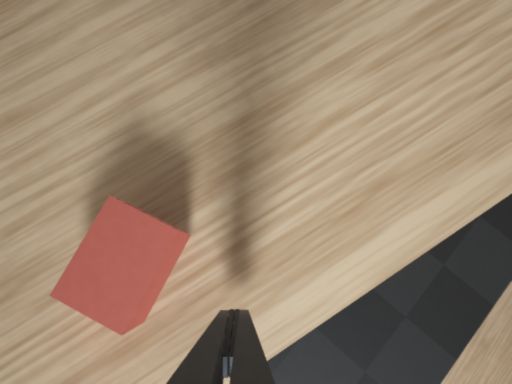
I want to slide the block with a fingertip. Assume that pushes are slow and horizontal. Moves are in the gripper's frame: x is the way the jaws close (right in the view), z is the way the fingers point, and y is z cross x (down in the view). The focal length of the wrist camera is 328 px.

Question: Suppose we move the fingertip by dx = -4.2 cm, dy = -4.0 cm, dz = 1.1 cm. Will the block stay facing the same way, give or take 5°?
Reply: No.

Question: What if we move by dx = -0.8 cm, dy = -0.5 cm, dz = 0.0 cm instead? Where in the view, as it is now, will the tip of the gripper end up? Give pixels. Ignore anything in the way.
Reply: (219, 307)

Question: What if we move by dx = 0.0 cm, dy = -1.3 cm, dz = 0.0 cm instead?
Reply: (234, 292)

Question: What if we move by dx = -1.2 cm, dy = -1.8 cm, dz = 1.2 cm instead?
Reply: (213, 274)

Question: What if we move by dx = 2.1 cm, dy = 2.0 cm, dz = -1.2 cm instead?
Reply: (279, 372)
